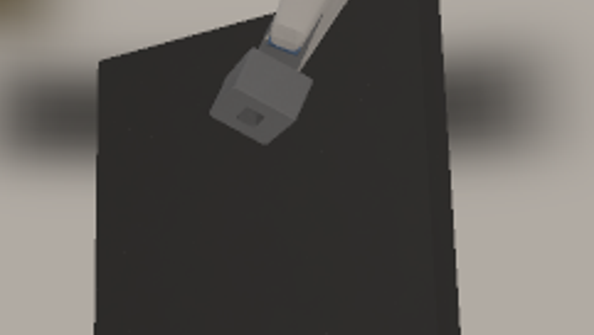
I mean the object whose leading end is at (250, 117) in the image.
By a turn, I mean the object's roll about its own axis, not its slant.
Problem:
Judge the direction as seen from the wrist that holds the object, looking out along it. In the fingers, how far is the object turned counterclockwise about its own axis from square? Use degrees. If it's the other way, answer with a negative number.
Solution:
+14

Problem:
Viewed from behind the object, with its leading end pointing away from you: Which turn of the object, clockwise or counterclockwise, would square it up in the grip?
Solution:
clockwise

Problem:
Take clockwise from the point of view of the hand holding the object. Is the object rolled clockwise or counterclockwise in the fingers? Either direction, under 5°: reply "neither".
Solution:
counterclockwise
